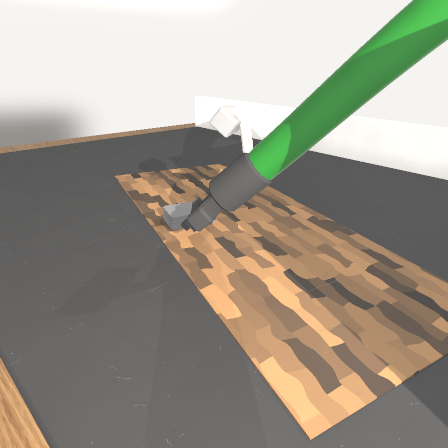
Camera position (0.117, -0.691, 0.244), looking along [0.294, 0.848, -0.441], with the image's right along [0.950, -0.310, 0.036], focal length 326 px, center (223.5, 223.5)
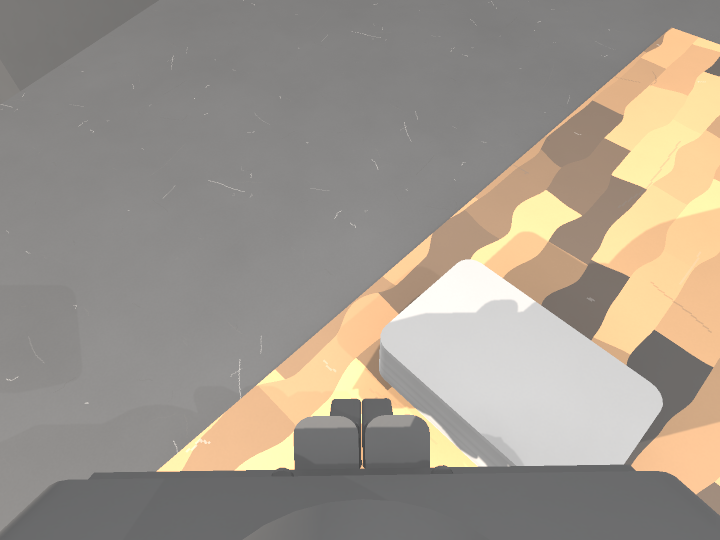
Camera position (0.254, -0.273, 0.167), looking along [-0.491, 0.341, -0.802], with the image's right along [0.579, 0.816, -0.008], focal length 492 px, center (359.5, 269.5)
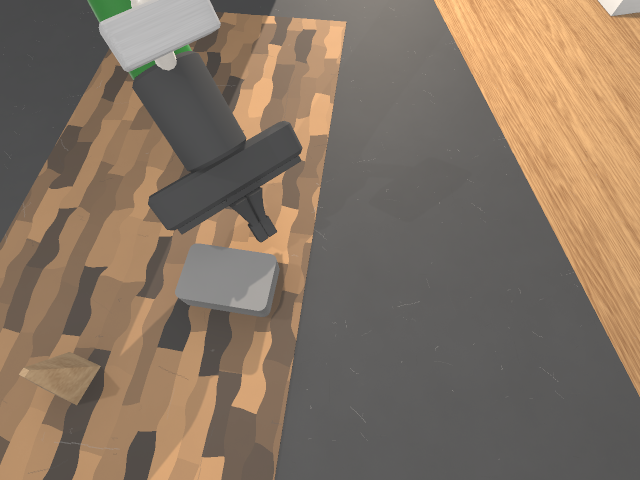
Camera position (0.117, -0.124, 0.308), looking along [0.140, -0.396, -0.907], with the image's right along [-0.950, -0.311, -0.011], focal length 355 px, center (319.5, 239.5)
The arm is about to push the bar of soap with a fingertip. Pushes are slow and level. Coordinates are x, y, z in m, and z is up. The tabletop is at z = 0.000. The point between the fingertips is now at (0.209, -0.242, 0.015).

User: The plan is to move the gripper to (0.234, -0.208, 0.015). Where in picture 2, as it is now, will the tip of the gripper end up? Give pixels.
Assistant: (493, 421)

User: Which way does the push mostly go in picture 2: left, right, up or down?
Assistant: right

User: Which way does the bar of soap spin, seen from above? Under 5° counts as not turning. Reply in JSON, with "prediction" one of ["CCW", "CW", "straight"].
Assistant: {"prediction": "CCW"}
